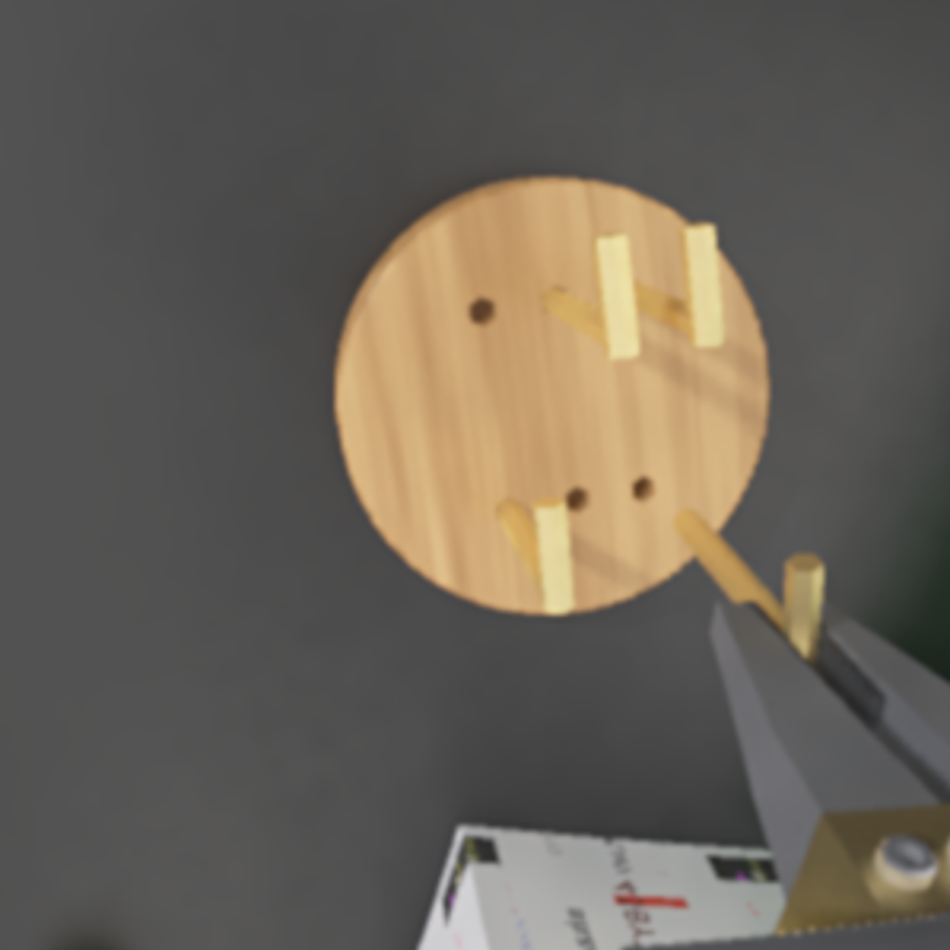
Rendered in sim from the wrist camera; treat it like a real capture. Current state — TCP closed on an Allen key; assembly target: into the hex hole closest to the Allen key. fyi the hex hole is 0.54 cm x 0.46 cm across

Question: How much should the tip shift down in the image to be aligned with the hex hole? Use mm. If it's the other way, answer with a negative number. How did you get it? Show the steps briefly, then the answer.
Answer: Tip at (684, 519), hex hole at (643, 489)
Gap along the axis ≈ 19.3 mm
Pushed straight in, it lands at (646, 482)
Its miss has a component of 7.3 px up in the image
Scale that way ≈ 5.3 px/mm
Offset = 7.3 / 5.3 = 1.4 mm
Answer: 1.4
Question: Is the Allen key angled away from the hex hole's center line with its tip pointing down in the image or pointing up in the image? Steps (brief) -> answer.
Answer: Tip at (684, 519)
20 mm back along its center line: (736, 580)
If it were straight, that would be at (732, 568)
The difference has a component of 11.4 px down in the image
At about 6.42 px/mm, that's 11.4 / 6.42 = 1.8 mm
Its tail end leans asin(1.8 / 20) = 5° that way, so its tip points up in the image
Answer: up
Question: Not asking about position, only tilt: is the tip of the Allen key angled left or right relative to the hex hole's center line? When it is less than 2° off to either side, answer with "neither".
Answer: left
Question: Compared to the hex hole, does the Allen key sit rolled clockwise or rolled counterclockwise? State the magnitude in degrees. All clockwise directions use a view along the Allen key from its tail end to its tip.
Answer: Hard to tell from this view: somewhere between 14° clockwise and 17° counterclockwise. I'd look again from closer, or from another side.
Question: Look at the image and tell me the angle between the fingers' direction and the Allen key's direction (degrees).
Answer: 5°
